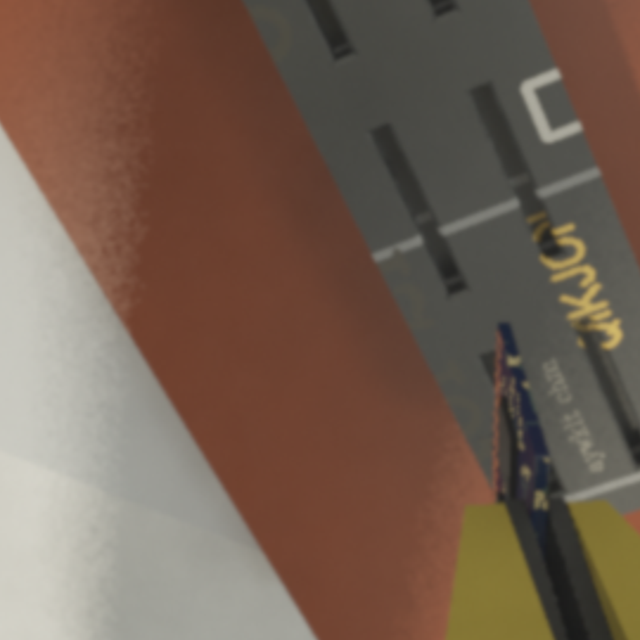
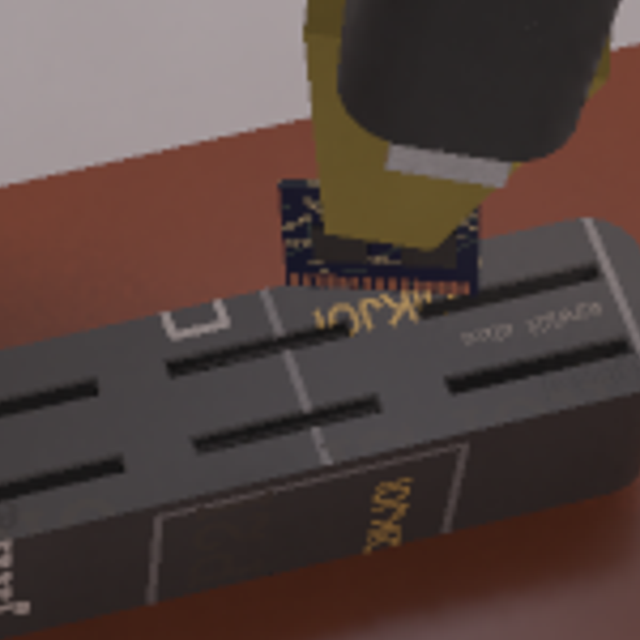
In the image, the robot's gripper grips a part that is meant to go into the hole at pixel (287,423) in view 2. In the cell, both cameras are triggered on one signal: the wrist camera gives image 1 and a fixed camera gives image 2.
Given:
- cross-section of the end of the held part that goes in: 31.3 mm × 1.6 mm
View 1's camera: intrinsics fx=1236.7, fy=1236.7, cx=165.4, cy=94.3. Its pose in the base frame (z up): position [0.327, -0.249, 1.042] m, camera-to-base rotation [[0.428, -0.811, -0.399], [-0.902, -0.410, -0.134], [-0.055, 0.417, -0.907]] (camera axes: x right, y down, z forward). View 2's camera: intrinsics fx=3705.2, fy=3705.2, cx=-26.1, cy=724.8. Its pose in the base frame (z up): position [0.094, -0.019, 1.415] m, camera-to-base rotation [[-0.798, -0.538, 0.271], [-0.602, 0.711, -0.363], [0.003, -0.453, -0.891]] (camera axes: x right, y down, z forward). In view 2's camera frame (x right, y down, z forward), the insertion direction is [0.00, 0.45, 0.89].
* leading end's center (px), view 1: (500, 425)
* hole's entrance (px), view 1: (420, 214)
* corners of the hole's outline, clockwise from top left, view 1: (370, 133), (388, 126), (467, 291), (450, 297)
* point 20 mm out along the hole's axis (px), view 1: (438, 286)
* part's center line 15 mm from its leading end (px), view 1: (517, 494)
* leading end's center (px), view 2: (382, 287)
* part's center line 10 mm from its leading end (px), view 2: (381, 254)
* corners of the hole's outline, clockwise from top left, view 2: (193, 438), (375, 395), (380, 409), (198, 452)
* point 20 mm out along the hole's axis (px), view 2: (296, 360)
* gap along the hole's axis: 35 mm
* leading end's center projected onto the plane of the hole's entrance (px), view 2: (362, 401)
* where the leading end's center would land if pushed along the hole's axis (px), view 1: (458, 280)
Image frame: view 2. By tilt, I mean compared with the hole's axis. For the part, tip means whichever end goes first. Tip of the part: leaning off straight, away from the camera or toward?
Away
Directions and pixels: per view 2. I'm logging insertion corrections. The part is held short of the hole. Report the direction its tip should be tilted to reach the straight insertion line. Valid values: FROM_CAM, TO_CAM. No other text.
TO_CAM
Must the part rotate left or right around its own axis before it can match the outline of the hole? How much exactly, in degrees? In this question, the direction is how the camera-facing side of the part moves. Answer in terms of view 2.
right, 23.2°
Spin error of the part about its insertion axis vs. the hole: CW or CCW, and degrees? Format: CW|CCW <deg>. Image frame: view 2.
CW 23.2
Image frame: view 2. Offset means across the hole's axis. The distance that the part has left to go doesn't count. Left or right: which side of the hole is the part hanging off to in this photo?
right
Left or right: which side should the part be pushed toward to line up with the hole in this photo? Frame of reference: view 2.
left
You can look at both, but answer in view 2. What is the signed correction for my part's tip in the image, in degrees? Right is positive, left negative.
-6.6°
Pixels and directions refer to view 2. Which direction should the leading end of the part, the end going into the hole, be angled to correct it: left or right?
left
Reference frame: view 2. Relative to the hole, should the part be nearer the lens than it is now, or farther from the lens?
Nearer
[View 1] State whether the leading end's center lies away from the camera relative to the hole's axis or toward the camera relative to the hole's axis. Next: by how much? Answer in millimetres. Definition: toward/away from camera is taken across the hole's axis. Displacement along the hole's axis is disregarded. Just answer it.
away, 13 mm
